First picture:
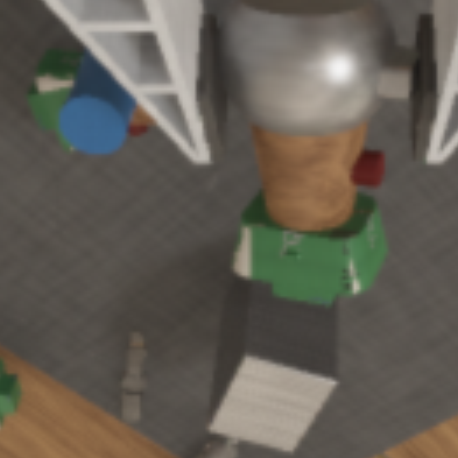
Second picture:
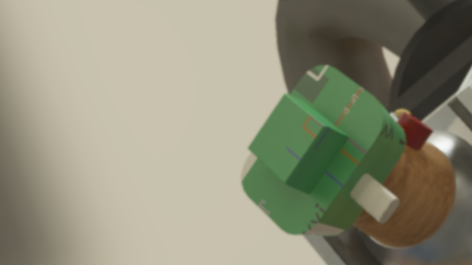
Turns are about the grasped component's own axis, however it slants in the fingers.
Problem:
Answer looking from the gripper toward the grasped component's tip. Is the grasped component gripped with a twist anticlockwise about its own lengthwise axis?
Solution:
No
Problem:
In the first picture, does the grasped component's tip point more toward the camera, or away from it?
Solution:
Away
